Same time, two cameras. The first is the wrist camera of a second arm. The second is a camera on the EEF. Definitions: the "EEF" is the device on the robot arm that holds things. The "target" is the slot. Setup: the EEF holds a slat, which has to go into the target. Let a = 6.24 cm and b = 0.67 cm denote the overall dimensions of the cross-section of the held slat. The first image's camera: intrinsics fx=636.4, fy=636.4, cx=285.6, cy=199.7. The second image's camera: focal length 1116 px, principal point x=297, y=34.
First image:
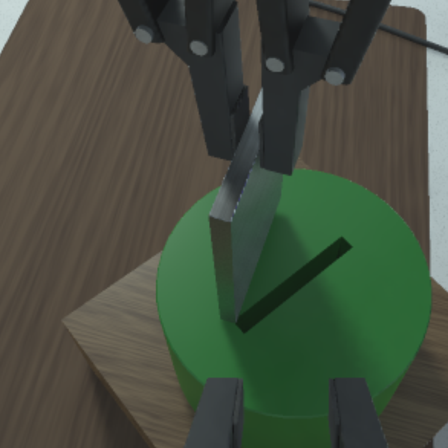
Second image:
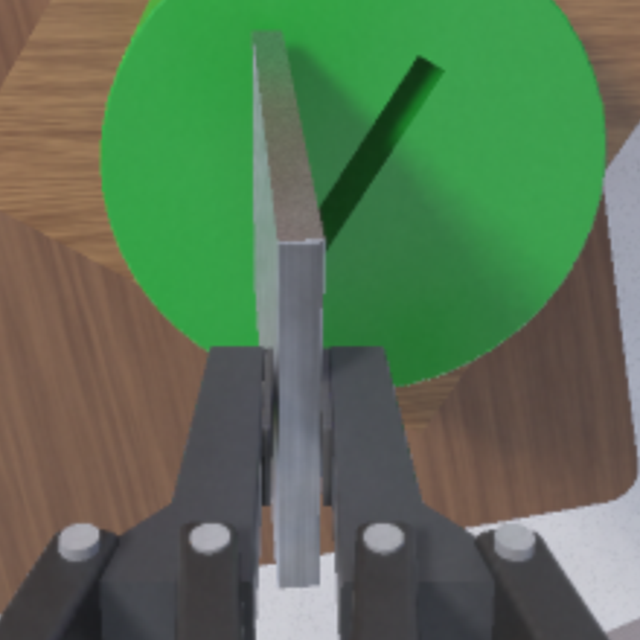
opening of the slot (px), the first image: x=295, y=282
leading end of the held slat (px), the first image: x=252, y=255
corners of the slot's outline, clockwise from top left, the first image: x=232, y=321, x=341, y=236, x=353, y=246, x=244, y=334
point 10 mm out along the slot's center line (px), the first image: x=296, y=271
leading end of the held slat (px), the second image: x=267, y=159
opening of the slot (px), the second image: x=358, y=174
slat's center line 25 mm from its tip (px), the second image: x=273, y=210
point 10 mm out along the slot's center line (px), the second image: x=362, y=190
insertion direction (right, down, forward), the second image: [-0.04, -0.23, 0.97]
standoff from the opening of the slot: 3.1 mm
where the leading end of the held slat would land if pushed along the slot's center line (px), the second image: x=267, y=154
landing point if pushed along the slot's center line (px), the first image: x=252, y=258

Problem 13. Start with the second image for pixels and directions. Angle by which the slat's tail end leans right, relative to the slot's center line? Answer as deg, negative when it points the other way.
+1.6

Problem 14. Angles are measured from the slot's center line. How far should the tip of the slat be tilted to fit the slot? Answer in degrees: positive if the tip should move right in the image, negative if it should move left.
+1.6°

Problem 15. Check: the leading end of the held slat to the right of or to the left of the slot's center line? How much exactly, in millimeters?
20.5 mm left

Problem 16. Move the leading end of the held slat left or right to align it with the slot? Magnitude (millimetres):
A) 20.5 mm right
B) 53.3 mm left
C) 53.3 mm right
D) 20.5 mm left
A

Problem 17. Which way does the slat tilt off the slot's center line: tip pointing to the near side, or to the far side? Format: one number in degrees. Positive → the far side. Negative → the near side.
-5.6

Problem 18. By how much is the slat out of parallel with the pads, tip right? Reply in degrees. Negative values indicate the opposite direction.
-4.4

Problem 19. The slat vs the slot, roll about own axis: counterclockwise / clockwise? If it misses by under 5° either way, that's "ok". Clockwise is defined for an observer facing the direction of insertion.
counterclockwise

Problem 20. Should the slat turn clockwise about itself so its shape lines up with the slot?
yes

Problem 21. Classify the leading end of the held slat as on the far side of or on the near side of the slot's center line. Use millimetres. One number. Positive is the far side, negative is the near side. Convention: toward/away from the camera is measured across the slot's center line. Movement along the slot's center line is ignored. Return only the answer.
-8.1

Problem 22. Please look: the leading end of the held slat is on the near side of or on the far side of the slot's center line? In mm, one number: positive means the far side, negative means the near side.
-8.1
